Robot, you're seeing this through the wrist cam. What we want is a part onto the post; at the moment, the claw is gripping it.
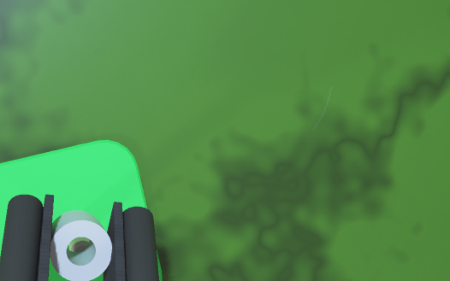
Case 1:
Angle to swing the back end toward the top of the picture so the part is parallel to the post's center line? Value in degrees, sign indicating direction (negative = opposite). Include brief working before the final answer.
Leading end at [76, 238]
10 mm back along its center line: [79, 246]
If it were straight, that would be at [78, 247]
The difference has a component of 0.6 px toward the top of the picture
At about 4.09 px/mm, that's 0.6 / 4.09 = 0.1 mm
Its back end leans asin(0.1 / 10) = 1° that way, so its leading end points toward the bottom of the picture
So: -1

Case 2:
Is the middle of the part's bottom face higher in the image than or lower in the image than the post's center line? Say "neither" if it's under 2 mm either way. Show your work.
Leading end at [76, 238], post at [82, 253]
Gap along the axis ≈ 1.5 mm
Pushed straight on, it lands at [75, 237]
Its miss has a component of 16.1 px toward the top of the picture
Scale that way ≈ 3.84 px/mm
Offset = 16.1 / 3.84 = 4.2 mm
So: higher
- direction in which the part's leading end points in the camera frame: [-0.20, -0.08, 0.98]
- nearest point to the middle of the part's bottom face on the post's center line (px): [83, 254]
